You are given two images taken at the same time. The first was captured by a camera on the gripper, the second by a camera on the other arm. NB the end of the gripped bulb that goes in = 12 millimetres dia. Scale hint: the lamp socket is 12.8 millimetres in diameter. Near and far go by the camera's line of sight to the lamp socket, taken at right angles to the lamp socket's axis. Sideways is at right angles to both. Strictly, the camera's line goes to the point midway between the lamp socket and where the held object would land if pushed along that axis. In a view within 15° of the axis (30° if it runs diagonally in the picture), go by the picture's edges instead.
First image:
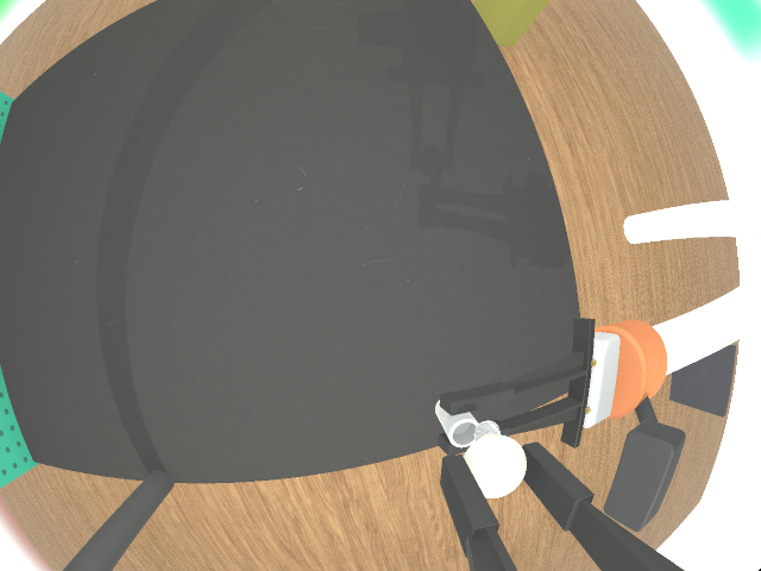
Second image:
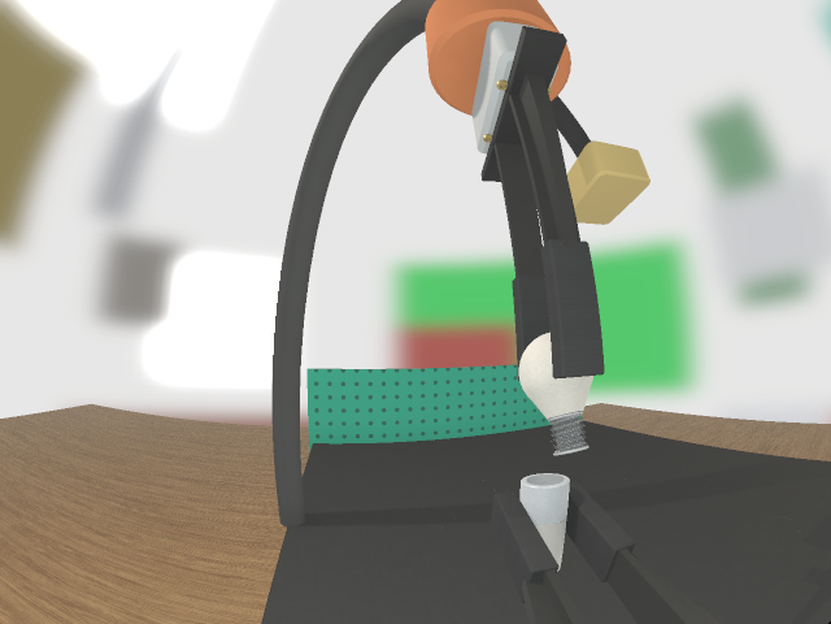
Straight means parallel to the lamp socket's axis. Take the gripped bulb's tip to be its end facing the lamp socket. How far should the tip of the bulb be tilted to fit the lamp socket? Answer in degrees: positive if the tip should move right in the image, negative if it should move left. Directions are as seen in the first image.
-14°

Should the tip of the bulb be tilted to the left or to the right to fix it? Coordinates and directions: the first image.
The tip should be tilted to the left.

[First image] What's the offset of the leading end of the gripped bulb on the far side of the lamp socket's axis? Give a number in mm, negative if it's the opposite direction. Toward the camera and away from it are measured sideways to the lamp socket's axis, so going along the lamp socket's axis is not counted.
-0.8

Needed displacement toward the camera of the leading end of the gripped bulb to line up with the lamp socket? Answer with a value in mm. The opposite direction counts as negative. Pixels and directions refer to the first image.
-0.8
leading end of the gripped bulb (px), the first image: [486, 430]
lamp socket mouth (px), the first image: [465, 433]
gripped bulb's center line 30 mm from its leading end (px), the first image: [494, 471]
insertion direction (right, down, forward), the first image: [0.00, 0.01, 1.00]
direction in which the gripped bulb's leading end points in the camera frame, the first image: [0.23, -0.06, 0.97]
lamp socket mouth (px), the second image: [545, 479]
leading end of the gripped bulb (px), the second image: [571, 452]
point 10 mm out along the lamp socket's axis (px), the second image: [546, 450]
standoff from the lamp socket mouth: 10.0 mm
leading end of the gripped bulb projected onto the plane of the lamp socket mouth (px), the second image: [569, 482]
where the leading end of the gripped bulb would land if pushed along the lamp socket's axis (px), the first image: [479, 422]

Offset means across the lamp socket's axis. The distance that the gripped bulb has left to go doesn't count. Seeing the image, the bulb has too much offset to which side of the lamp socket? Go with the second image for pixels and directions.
The right

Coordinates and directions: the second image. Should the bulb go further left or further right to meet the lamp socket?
left
